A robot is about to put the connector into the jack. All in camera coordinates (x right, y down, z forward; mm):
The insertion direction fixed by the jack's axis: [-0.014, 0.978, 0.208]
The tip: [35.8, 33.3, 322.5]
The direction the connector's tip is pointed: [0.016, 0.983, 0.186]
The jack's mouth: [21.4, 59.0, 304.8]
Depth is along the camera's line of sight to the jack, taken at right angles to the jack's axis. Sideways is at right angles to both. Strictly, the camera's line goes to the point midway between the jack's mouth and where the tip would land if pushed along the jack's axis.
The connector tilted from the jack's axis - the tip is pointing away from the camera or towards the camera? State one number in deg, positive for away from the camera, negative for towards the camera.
-1
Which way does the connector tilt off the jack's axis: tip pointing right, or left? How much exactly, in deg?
Right, 2°
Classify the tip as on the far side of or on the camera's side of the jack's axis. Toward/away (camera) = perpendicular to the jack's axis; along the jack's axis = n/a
Far side
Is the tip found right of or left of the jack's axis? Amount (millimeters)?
Right, 11.7 mm
